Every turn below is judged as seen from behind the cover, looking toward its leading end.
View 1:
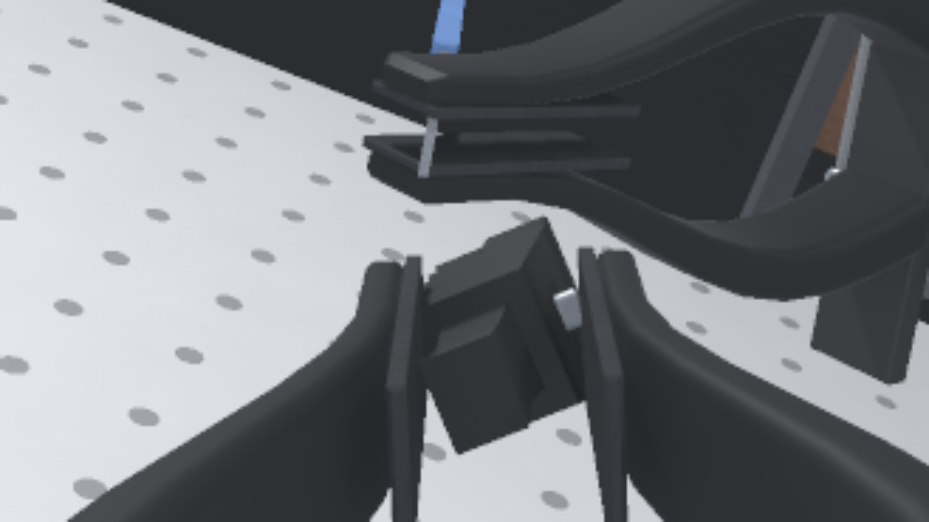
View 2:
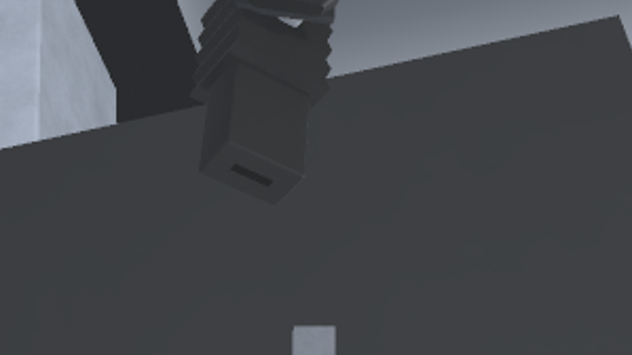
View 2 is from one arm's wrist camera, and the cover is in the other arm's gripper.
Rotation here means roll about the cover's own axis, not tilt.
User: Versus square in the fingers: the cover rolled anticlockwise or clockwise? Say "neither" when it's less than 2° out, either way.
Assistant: Anticlockwise
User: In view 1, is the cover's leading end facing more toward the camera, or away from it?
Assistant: Away
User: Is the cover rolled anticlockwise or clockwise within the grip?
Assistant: Anticlockwise
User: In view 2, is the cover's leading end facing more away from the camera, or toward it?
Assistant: Toward
